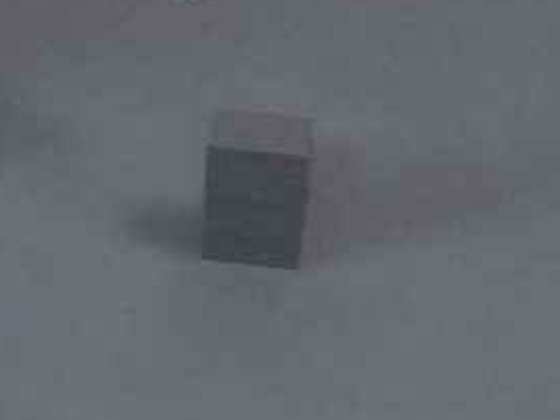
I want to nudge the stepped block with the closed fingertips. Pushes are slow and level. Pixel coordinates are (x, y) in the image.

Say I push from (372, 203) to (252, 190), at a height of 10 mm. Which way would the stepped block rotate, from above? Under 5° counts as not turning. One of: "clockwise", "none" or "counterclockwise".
counterclockwise
